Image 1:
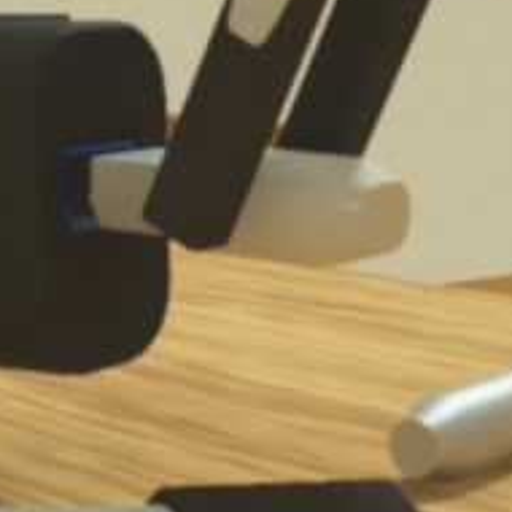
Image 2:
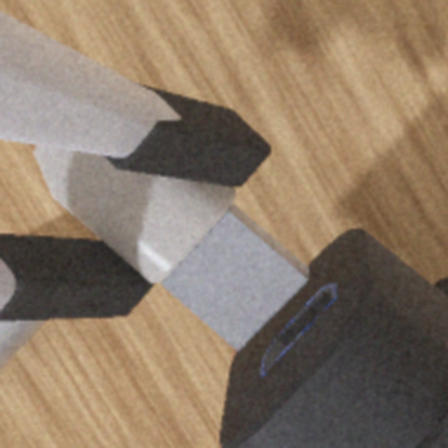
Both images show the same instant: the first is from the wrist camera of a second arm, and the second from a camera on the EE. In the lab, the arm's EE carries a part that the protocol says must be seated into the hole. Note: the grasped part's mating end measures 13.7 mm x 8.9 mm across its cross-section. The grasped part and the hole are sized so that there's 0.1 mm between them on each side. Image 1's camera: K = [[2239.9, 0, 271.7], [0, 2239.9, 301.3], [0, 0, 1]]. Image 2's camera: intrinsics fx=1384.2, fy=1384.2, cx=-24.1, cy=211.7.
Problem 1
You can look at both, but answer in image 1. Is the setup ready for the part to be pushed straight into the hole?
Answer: No. Tilt the part's rear end 3° up in the image, pivoting on its tip. Then push it straight in.
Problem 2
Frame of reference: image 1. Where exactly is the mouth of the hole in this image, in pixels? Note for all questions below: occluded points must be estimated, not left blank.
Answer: [97, 186]
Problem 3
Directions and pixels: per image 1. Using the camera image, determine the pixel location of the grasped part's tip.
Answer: [123, 187]
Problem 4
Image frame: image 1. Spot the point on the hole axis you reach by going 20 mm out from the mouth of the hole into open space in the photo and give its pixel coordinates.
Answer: [229, 193]
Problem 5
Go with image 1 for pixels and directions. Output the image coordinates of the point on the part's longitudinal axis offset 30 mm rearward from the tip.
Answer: [324, 211]
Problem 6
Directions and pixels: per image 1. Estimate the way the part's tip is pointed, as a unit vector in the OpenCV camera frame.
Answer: [-0.83, -0.12, 0.54]
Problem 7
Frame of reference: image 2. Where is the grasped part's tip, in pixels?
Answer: [275, 306]
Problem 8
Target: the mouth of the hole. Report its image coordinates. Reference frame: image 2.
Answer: [298, 325]
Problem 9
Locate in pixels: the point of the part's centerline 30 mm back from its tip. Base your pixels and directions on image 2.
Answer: [107, 161]
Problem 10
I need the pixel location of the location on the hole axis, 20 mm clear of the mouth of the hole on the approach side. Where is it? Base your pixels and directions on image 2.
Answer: [183, 232]
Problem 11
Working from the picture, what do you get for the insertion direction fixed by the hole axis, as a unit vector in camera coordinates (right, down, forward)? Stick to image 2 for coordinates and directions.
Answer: [0.78, 0.63, -0.02]
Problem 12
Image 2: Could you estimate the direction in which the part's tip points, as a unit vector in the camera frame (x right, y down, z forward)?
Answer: [0.75, 0.66, -0.05]
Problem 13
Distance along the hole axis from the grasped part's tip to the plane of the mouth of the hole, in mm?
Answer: 4.0 mm
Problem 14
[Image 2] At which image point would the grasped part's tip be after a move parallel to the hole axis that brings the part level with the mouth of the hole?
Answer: [298, 325]
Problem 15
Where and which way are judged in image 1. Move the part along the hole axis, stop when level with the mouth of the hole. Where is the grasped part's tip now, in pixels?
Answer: [97, 186]
